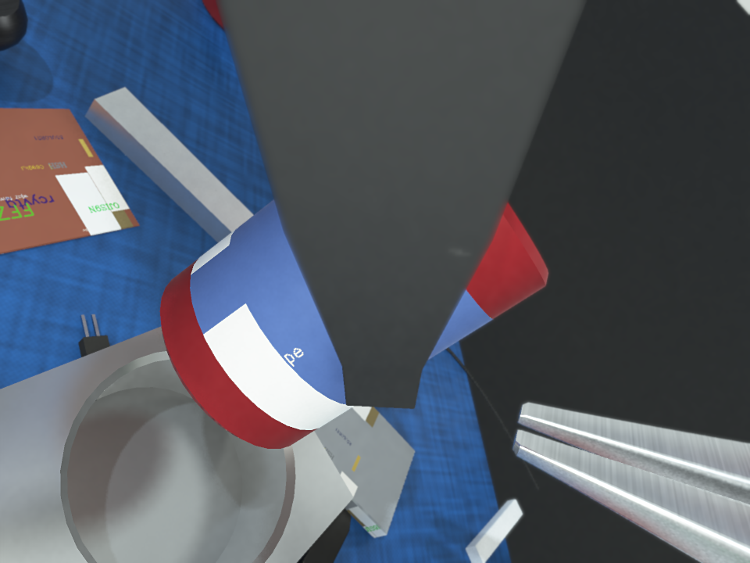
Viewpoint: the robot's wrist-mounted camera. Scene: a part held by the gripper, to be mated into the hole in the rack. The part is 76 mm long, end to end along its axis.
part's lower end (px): [237, 359]
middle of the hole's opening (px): [197, 463]
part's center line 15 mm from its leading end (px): [280, 328]
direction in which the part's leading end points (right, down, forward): [-0.80, 0.55, 0.23]
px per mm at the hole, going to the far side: 3.6
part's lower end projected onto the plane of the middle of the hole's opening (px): [195, 387]
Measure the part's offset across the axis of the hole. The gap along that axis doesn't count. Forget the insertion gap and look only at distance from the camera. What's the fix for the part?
Move it toward the camera.
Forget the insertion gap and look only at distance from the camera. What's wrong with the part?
Too far from the camera.
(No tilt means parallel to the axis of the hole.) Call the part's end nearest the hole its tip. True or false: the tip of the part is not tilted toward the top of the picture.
True
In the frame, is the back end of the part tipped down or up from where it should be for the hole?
up
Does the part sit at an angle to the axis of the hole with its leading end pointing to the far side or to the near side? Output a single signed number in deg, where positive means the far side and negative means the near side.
-21
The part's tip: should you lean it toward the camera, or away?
away
